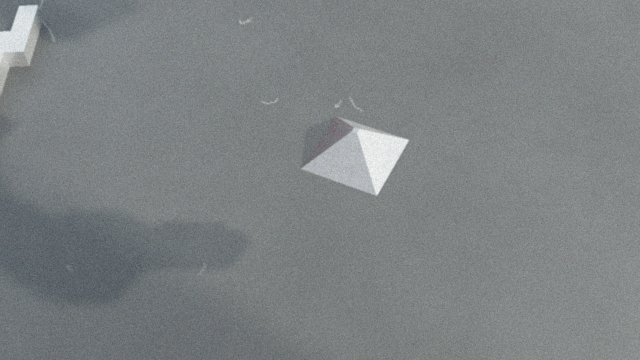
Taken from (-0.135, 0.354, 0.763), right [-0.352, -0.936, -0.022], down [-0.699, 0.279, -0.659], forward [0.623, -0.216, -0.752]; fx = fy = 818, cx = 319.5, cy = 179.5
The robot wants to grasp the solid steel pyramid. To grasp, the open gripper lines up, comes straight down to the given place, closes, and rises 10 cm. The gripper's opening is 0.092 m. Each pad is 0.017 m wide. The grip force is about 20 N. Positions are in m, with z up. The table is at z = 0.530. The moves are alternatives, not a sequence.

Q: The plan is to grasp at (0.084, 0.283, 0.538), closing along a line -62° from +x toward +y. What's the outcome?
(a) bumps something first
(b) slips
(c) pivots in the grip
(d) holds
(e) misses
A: e

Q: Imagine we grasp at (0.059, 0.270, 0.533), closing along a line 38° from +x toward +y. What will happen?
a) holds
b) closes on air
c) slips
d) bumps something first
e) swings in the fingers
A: c
